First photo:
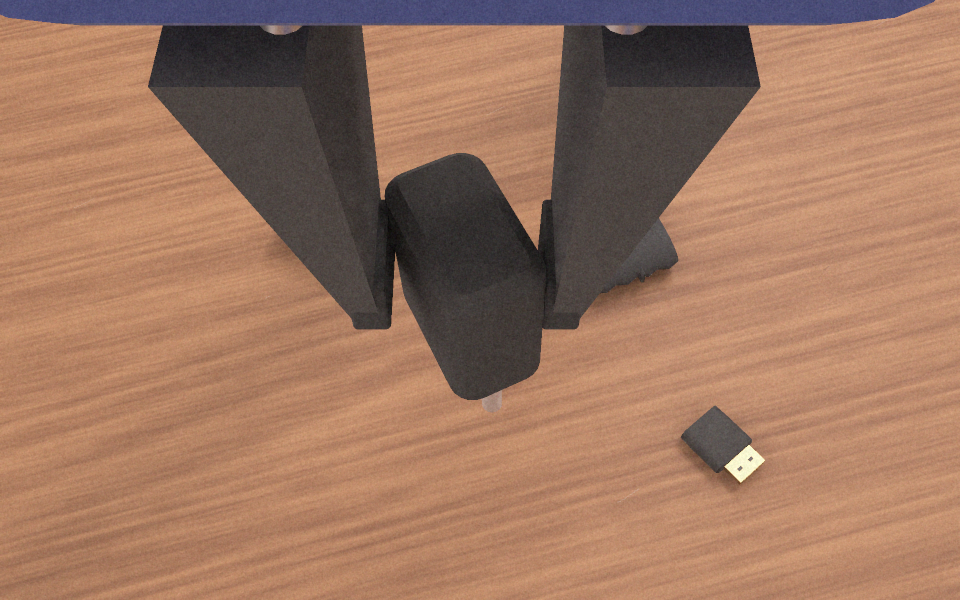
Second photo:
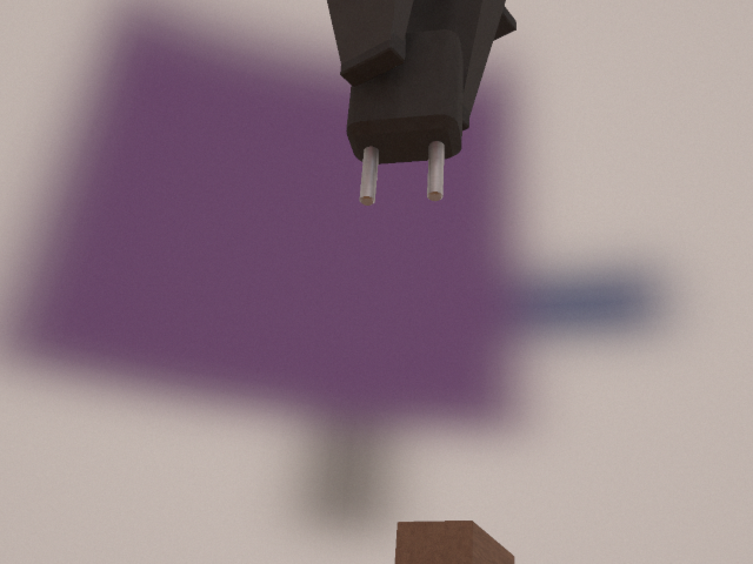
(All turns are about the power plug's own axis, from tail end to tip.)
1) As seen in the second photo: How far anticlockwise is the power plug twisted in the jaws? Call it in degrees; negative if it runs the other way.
-25.5
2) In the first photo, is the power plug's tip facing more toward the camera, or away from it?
Away
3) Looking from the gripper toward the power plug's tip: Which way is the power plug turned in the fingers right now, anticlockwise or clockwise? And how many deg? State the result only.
25.5 degrees anticlockwise
